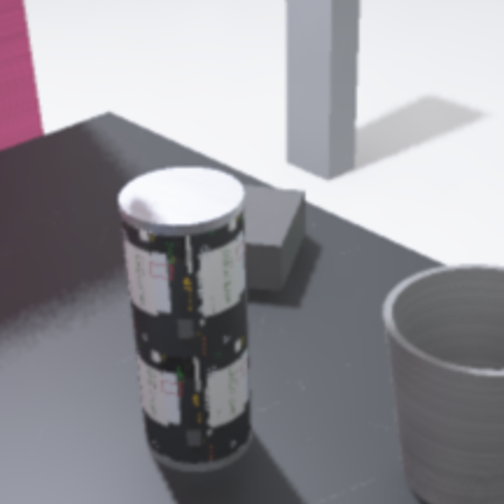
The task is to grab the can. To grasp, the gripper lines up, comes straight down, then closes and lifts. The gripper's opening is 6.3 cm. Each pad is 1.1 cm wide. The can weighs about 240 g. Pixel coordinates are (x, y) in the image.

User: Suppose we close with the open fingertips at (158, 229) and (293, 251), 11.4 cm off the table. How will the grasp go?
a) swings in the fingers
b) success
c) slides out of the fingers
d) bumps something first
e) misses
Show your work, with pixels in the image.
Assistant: Way in: a finger hits the can at (160, 183).
Answer: d
